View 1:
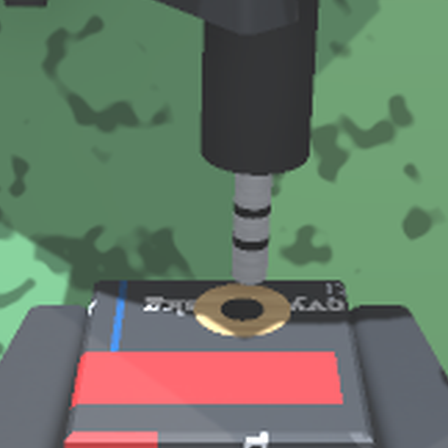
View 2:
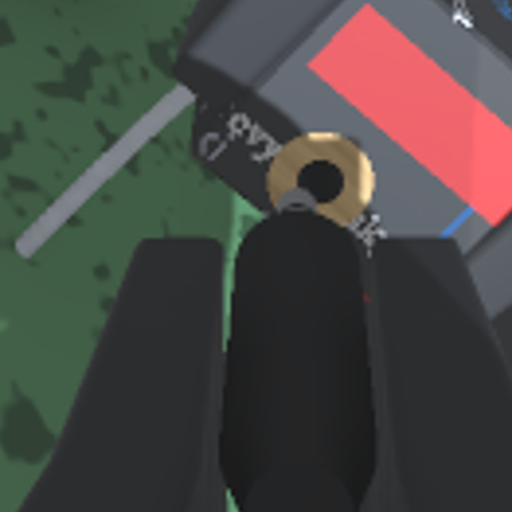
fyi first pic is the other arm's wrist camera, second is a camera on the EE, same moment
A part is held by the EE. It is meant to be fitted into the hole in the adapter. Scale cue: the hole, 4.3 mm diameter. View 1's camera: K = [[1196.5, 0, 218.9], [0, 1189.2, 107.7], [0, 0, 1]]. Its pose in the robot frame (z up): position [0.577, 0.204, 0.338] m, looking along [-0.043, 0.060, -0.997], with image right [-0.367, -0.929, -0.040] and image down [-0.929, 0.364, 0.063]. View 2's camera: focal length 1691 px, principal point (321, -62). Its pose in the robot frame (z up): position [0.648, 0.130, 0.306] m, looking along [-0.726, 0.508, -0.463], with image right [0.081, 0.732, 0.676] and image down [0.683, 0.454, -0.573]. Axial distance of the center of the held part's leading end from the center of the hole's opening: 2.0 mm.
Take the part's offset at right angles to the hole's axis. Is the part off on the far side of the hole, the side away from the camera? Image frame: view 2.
Yes
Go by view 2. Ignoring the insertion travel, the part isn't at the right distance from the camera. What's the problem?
It's too far from the camera.
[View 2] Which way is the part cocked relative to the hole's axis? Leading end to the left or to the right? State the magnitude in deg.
0°
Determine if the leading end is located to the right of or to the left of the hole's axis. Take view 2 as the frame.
Left
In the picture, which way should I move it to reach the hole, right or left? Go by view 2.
right
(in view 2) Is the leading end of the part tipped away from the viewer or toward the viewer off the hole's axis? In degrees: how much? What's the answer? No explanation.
2° away
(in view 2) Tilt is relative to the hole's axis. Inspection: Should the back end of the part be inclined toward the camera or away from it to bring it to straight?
The back end should be inclined 2° away from the camera.
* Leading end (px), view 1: (249, 279)
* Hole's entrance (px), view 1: (242, 309)
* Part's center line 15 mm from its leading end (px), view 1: (255, 141)
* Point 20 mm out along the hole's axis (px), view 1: (244, 120)
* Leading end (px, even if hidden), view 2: (296, 204)
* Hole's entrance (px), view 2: (320, 182)
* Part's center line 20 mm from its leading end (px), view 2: (297, 301)
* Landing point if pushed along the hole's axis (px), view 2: (296, 195)
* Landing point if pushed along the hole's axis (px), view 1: (248, 296)
